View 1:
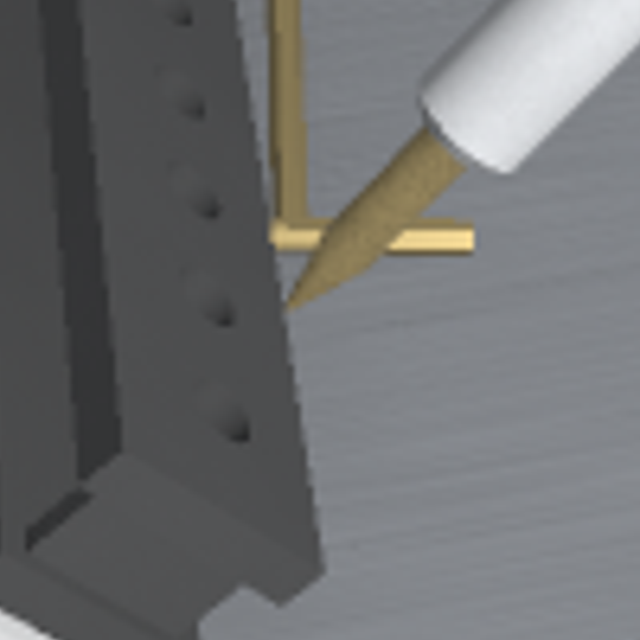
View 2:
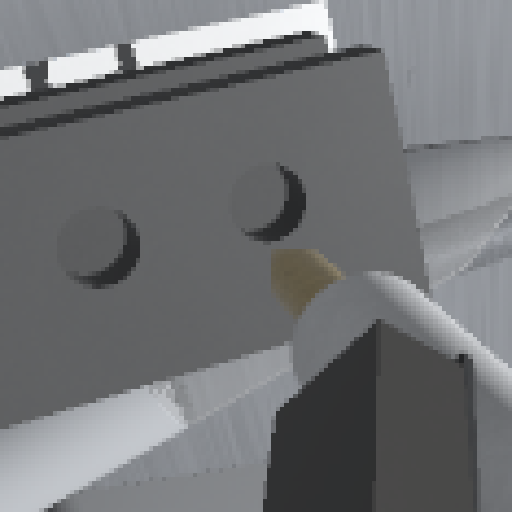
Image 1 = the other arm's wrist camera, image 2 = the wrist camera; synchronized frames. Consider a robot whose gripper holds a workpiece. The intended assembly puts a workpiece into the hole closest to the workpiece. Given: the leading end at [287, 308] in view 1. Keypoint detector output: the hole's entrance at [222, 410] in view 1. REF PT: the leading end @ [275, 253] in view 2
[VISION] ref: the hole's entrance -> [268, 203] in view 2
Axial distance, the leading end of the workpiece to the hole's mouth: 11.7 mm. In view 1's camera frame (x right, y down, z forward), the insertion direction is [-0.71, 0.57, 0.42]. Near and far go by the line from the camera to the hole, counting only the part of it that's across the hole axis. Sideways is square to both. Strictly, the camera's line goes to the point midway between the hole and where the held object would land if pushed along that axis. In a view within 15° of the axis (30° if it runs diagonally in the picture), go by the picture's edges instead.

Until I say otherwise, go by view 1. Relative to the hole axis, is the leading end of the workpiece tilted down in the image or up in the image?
down

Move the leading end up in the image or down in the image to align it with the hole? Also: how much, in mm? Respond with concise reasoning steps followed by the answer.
Leading end at [287, 308], hole at [222, 410]
Gap along the axis ≈ 11.7 mm
Pushed straight in, it lands at [205, 376]
Its miss has a component of 36.9 px up in the image
Scale that way ≈ 10.16 px/mm
Offset = 36.9 / 10.16 = 3.6 mm
=> down, 3.6 mm

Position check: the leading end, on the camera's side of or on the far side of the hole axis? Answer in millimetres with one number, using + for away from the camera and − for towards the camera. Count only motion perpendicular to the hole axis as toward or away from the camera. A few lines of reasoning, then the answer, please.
View 1: leading end at [287, 308], hole at [222, 410]
View 2: leading end at [275, 253], hole at [268, 203]
Let g be the gap along the axis, d the offset away from view 1's camera, and s the offset downward in view 1
s ≈ -3.6 mm
In view 1 it looks 11.2 mm out along the axis: 0.89 g + 0.45 d = 11.2
In view 2 it looks 2.8 mm out along the axis: 0.34 g - 0.93 d - 0.1 s = 2.8
Solving: g = 11.7 mm, d = 1.7 mm
=> 1.7
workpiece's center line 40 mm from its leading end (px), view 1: [565, 24]
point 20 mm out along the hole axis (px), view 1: [367, 292]
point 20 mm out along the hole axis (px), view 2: [338, 240]
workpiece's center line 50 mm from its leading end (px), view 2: [473, 455]
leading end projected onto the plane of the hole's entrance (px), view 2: [238, 230]

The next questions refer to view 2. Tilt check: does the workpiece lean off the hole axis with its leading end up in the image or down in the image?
up

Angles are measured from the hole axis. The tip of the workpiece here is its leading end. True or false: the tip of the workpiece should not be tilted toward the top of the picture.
True

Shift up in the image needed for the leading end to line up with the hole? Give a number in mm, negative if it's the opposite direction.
3.8

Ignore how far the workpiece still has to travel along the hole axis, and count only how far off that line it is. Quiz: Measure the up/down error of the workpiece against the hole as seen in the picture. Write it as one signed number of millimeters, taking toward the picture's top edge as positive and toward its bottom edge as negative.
-3.8 mm
